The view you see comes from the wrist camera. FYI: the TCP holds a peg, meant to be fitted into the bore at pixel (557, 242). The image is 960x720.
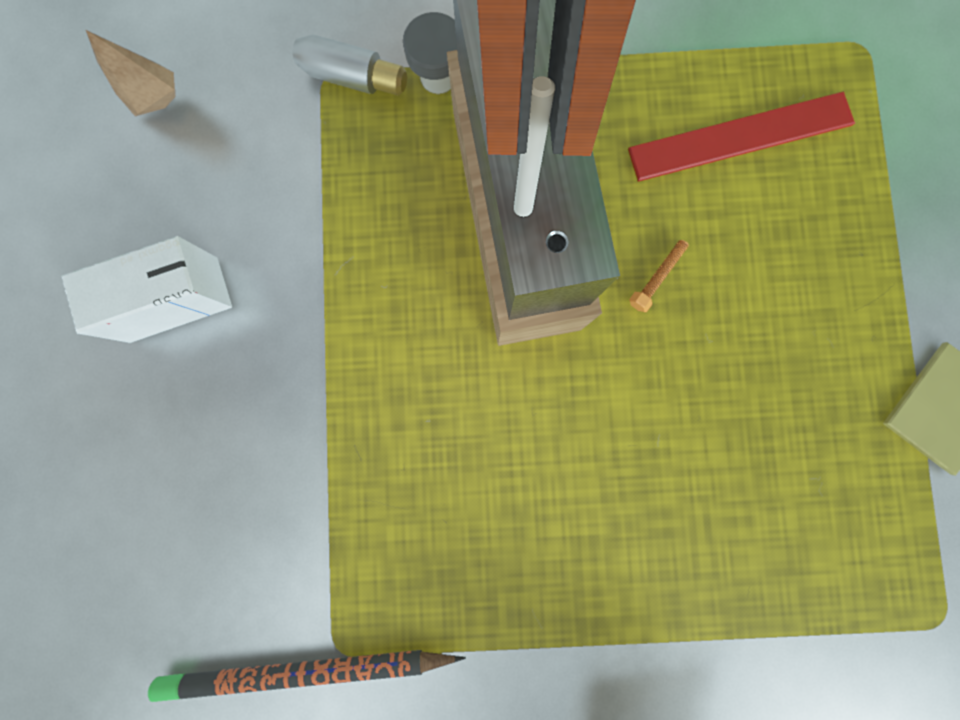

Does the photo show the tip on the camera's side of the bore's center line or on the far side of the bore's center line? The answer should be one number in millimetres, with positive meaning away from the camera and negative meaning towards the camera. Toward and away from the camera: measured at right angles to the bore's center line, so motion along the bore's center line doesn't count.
3
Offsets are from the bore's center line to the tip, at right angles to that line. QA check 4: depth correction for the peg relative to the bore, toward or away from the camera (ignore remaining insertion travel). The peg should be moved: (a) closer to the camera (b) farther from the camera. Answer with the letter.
a
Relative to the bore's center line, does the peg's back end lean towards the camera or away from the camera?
away
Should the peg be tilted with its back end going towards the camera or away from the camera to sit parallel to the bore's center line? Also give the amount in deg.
11° towards
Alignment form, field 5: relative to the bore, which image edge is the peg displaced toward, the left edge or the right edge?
Left edge
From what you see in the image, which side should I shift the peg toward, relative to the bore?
The right
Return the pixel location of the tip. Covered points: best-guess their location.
[522, 209]
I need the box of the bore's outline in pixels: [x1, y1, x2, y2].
[547, 232, 566, 251]
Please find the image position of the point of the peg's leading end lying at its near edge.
[521, 215]
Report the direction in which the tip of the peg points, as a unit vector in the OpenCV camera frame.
[0.00, 0.29, 0.96]
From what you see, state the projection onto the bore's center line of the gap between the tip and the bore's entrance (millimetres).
7
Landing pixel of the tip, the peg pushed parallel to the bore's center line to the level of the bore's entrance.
[520, 220]
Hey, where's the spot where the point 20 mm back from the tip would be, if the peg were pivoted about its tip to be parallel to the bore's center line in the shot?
[529, 173]
